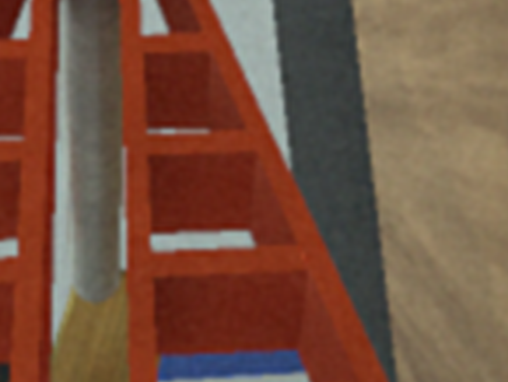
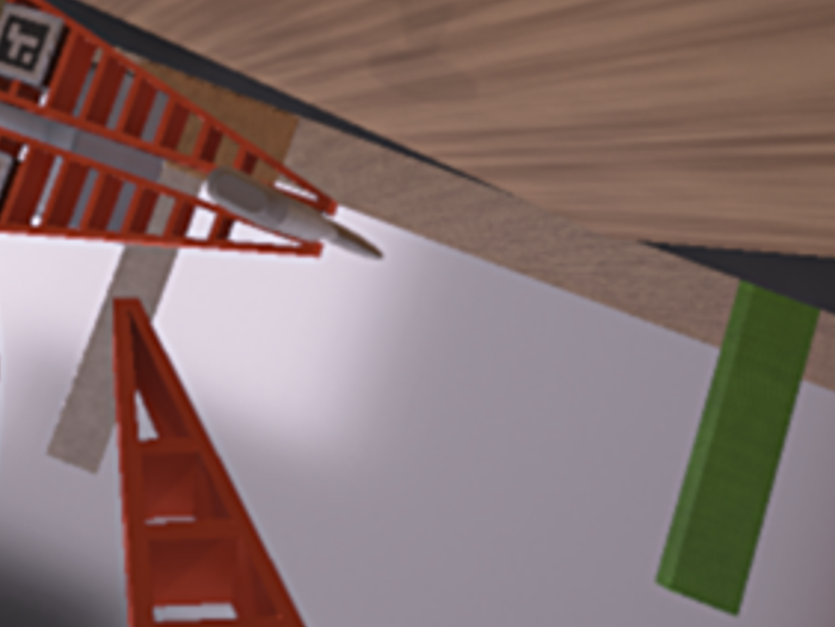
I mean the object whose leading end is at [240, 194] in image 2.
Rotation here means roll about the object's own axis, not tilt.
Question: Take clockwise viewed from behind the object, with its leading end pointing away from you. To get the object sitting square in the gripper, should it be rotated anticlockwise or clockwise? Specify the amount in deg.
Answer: 8° clockwise
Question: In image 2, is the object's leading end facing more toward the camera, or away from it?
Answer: Toward
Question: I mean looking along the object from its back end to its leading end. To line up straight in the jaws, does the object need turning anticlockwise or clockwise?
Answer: Clockwise
